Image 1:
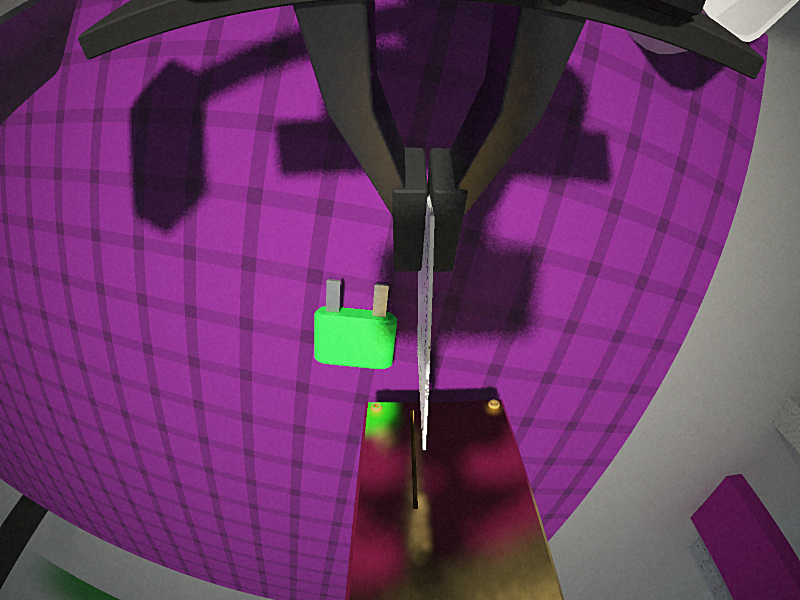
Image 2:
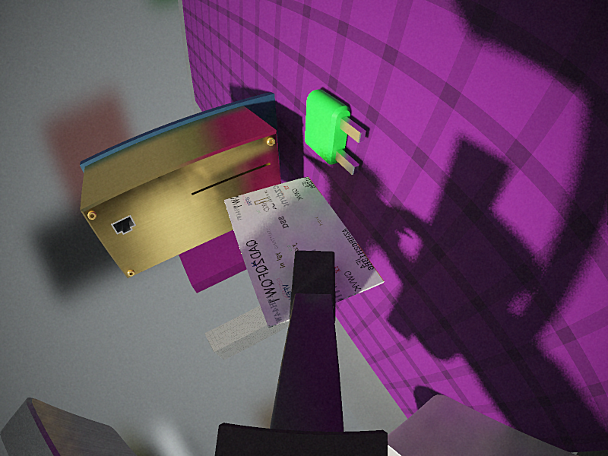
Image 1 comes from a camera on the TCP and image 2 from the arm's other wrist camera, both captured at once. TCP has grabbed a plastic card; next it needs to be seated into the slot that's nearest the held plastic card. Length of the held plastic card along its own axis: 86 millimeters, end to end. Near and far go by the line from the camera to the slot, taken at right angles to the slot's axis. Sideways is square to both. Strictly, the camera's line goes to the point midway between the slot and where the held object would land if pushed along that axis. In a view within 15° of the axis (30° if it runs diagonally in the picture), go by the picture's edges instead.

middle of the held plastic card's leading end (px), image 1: (421, 394)
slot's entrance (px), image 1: (413, 453)
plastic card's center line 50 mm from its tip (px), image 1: (423, 289)
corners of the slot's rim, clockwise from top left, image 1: (410, 411), (413, 411), (418, 507), (413, 507)
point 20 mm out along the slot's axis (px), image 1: (414, 417)
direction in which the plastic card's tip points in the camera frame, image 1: [0.02, 0.83, 0.56]
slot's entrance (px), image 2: (232, 177)
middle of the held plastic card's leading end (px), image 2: (267, 188)
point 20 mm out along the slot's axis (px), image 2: (244, 194)
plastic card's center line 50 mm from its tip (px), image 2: (297, 245)
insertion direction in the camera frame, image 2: [-0.53, -0.60, 0.59]
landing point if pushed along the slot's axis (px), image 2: (254, 173)
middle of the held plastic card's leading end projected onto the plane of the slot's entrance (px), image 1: (420, 428)
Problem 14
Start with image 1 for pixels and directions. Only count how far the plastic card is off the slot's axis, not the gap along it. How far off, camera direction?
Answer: 15.5 mm too far from the camera.
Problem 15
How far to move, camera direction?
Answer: 15.5 mm toward the camera.
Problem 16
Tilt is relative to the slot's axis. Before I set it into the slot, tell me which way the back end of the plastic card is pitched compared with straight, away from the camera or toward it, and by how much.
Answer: Toward the camera by 10°
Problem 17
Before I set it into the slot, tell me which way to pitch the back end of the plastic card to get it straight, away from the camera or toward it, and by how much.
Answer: Away from the camera by 10°
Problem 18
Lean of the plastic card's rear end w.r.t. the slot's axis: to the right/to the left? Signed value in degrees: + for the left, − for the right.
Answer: 0
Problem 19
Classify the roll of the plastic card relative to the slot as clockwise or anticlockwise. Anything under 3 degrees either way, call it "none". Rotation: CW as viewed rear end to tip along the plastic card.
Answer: none
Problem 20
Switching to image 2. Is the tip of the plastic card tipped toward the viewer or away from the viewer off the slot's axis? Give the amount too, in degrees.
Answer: away, 4 degrees
